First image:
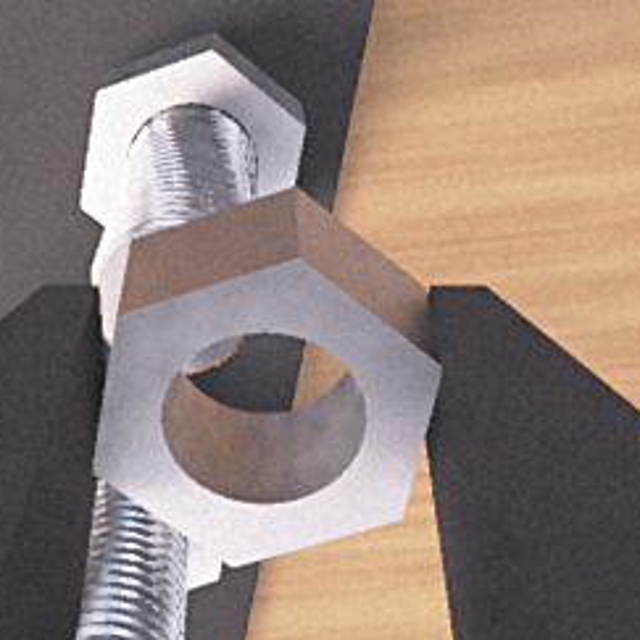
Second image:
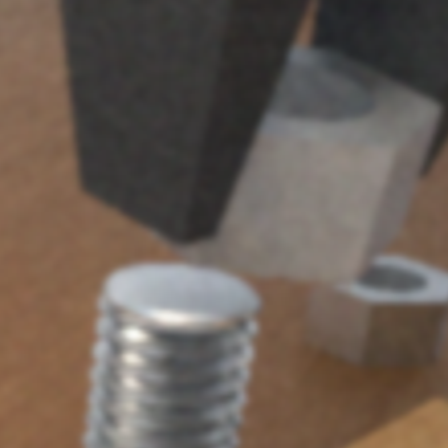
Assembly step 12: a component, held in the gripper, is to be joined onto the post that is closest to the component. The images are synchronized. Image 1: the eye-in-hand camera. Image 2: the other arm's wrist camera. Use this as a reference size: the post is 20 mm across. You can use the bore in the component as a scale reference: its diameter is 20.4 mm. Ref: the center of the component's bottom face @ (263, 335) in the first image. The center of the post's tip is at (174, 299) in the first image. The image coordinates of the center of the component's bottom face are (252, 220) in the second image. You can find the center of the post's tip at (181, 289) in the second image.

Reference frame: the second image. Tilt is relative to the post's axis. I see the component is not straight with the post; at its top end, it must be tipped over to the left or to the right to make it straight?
It must be tipped to the left.
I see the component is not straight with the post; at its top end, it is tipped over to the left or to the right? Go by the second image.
It is tipped to the right.
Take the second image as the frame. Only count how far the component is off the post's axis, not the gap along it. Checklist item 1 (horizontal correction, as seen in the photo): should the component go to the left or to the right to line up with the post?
Left
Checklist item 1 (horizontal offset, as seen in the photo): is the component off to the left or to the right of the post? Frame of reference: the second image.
Right
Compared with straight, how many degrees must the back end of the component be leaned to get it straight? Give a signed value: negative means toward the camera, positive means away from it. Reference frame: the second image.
+5°
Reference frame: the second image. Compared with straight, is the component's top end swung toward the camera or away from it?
The top end is swung toward the camera.
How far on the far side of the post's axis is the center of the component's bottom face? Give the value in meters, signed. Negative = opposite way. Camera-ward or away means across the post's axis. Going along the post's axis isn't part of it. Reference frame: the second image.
0.0071
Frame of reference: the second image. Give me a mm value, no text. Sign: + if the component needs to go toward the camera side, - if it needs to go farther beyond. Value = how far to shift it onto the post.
7.1
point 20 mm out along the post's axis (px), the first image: (164, 369)
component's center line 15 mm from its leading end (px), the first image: (263, 410)
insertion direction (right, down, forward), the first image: [0.01, -0.31, 0.95]
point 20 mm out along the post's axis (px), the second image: (202, 128)
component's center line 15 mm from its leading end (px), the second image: (284, 104)
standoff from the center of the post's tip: 0.0074 m
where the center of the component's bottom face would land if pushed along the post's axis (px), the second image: (244, 277)
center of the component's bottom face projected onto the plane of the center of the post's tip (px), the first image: (263, 311)
